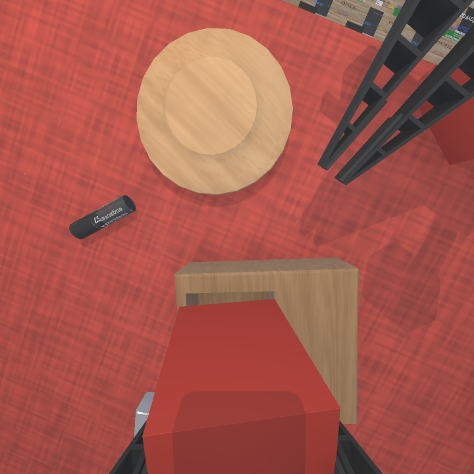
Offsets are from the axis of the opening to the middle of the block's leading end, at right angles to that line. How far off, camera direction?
1 mm too far from the camera.
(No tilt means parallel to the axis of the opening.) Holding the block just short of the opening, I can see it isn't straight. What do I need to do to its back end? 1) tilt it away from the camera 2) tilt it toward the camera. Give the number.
2
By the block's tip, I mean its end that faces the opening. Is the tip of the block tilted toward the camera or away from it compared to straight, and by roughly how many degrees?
Toward the camera, 4°
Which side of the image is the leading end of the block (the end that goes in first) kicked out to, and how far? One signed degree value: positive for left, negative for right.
10°
